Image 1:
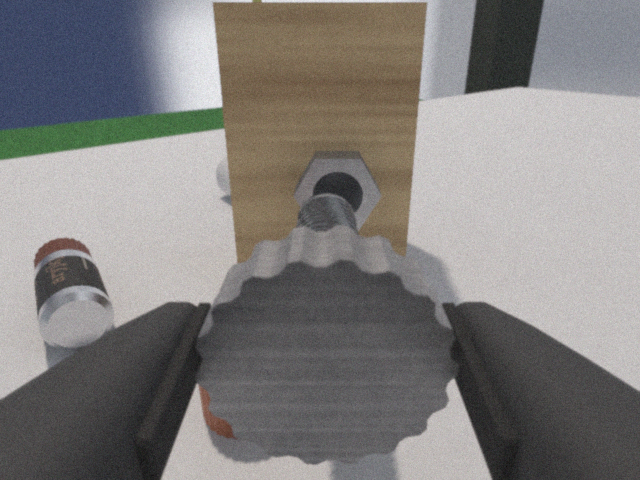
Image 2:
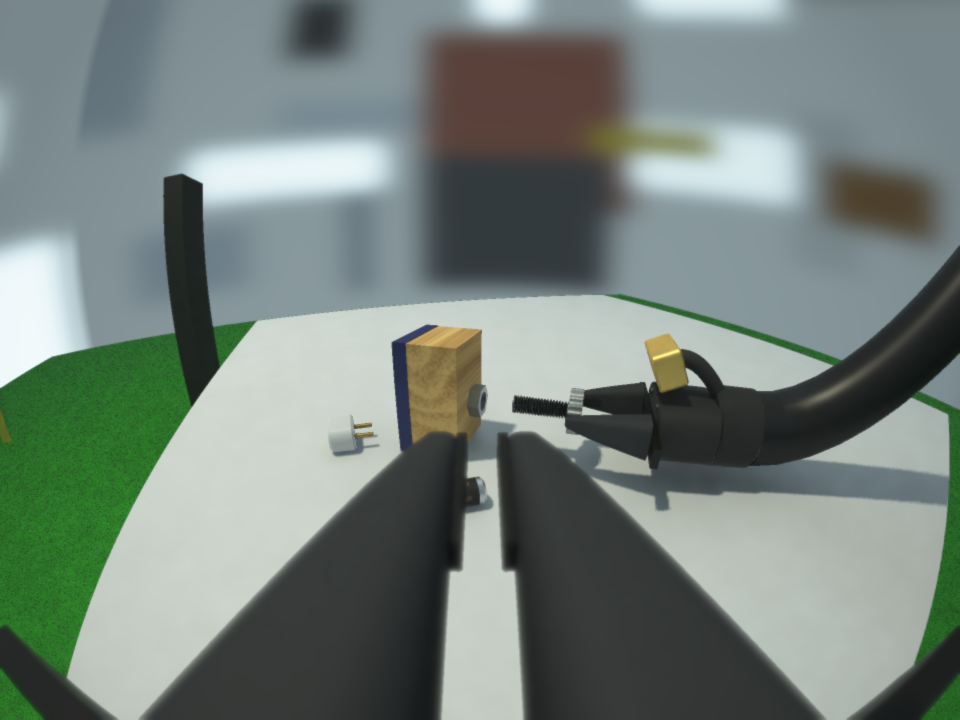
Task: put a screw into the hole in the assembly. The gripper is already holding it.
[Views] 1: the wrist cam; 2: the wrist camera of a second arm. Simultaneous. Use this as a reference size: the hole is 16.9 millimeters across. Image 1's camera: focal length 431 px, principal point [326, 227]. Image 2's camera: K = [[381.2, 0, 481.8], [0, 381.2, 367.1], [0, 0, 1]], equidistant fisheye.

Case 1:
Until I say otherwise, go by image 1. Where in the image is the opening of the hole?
[337, 196]

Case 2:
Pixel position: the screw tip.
[326, 219]

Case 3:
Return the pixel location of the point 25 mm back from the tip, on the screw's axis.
[326, 264]

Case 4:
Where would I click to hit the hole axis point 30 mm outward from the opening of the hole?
[340, 234]

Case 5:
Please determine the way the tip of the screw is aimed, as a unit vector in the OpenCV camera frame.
[0.00, -0.41, 0.91]

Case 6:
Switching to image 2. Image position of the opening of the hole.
[483, 401]

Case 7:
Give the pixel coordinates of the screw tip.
[513, 403]

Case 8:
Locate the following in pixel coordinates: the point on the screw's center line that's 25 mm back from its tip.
[542, 407]

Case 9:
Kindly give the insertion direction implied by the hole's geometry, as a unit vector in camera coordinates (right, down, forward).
[-0.95, -0.11, 0.28]

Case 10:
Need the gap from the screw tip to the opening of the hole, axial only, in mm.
28

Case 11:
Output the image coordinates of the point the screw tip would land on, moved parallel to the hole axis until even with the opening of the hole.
[482, 399]

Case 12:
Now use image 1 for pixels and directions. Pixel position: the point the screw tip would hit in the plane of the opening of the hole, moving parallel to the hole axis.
[326, 186]

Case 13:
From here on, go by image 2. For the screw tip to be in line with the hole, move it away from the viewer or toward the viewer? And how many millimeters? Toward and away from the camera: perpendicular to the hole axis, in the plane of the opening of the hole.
5 mm away

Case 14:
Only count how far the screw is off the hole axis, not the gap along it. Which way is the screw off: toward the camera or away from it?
Toward the camera, 5 mm.

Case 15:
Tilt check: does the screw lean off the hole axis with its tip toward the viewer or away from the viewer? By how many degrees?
0.0°

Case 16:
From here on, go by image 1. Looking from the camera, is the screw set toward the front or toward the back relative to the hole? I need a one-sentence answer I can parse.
It is set toward the front.

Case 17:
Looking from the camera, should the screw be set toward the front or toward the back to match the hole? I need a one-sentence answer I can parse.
It should be set toward the back.
